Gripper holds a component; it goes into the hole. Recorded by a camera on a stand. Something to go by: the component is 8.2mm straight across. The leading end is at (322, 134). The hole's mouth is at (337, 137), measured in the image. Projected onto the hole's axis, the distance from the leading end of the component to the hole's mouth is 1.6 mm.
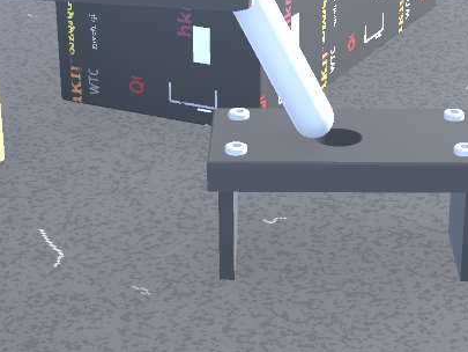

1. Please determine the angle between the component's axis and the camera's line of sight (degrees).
78°
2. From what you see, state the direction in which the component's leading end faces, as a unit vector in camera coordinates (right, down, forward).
[0.47, 0.85, 0.24]
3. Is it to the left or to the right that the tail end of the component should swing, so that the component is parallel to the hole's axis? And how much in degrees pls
right, 29°
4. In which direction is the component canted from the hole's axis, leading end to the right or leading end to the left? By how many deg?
right, 29°
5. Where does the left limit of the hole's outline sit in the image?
(313, 136)
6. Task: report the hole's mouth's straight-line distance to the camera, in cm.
29.0 cm
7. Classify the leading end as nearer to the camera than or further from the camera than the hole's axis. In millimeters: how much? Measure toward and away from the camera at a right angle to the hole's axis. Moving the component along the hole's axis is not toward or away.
nearer, 3.0 mm
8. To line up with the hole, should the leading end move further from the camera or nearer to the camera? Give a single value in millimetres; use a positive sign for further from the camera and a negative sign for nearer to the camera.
3.0
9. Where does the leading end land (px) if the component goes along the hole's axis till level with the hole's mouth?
(322, 142)
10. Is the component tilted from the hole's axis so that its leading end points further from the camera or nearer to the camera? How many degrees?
nearer, 8°
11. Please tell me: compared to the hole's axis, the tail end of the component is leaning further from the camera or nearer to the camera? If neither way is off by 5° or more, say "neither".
further
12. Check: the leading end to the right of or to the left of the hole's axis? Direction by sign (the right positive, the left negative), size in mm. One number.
-3.0
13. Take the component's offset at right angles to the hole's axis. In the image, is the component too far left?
Yes
